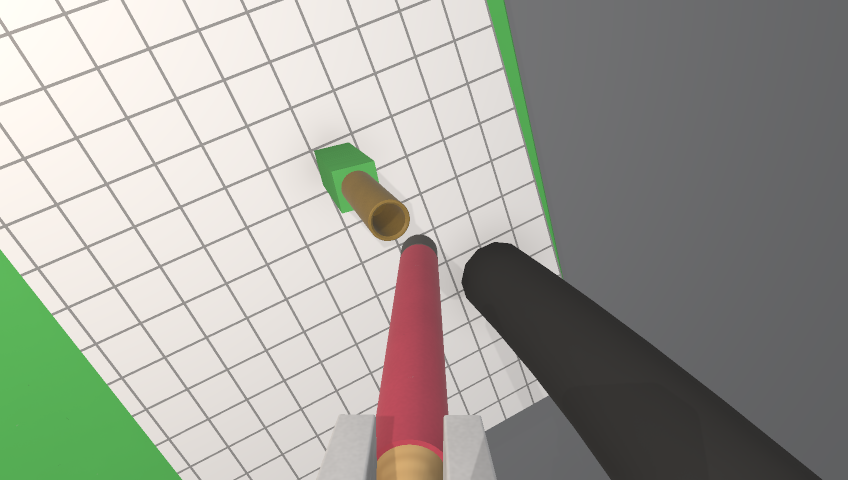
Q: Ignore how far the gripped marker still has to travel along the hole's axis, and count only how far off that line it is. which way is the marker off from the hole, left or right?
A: right
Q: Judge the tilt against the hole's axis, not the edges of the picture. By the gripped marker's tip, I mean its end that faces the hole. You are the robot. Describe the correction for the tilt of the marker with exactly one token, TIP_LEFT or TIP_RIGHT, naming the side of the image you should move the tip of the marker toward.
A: TIP_LEFT
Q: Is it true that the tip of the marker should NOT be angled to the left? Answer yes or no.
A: no
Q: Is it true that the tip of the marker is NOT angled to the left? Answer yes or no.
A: yes
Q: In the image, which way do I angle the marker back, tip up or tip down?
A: Tip up
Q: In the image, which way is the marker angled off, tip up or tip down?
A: Tip down
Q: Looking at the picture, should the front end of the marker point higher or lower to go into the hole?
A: higher
